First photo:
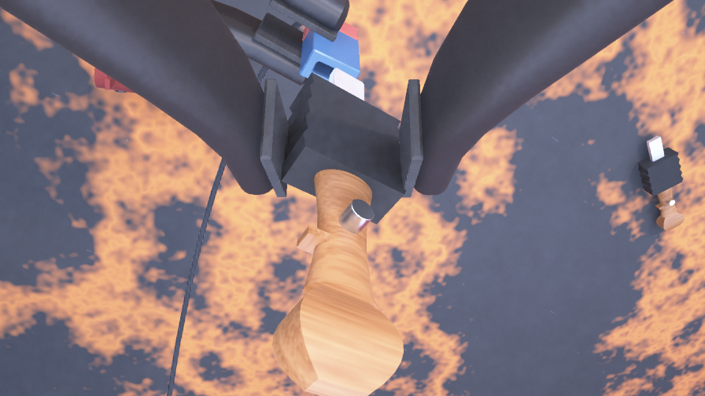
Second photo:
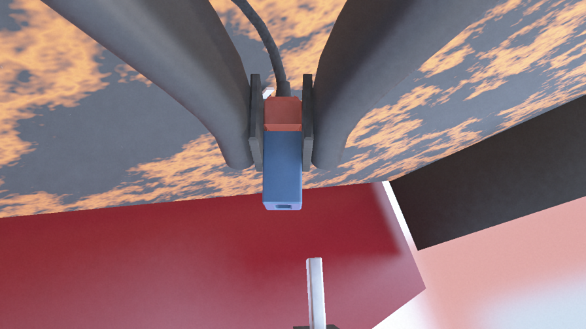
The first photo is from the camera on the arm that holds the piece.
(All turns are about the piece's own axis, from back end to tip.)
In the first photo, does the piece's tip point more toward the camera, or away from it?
away
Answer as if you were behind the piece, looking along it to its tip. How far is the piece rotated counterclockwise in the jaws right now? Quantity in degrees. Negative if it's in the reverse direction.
-32.0
